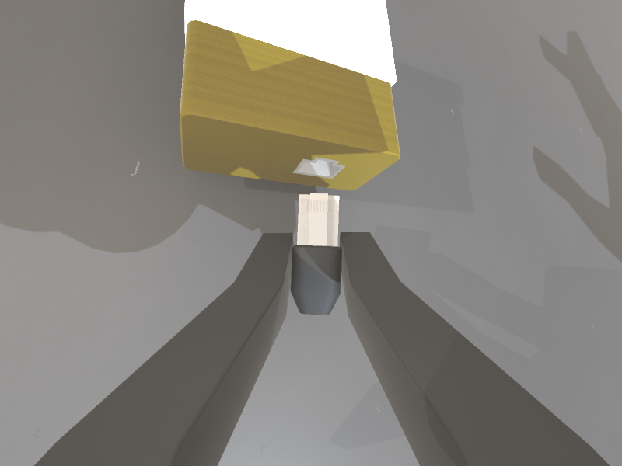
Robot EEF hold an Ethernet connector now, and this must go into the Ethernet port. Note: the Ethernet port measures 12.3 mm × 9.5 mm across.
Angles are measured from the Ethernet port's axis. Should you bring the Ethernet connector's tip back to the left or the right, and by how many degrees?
The left, 5.2°

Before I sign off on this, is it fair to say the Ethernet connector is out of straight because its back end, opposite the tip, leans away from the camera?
Yes

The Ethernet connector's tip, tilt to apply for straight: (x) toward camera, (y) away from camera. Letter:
y

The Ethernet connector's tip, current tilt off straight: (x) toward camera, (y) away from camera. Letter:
x

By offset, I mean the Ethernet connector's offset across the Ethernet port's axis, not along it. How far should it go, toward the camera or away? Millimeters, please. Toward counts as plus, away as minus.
-4.3 mm

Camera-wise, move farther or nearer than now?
Farther

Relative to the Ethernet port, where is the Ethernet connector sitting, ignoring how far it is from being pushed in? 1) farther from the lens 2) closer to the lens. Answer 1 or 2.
2
